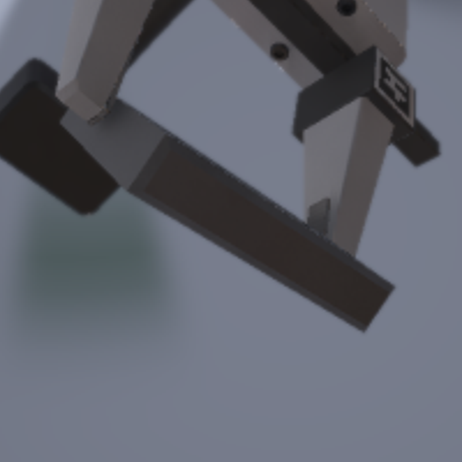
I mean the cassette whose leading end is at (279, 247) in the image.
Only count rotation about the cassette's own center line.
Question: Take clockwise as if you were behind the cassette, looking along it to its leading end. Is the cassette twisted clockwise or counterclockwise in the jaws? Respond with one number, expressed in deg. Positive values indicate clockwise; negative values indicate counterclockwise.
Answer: 6

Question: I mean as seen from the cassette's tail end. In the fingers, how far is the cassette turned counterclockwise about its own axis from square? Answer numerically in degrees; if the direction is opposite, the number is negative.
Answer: -6

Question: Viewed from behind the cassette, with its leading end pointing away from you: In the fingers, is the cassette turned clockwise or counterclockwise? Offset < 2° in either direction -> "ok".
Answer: Clockwise

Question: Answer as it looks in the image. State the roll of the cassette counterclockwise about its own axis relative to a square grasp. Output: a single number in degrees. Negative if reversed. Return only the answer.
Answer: 6
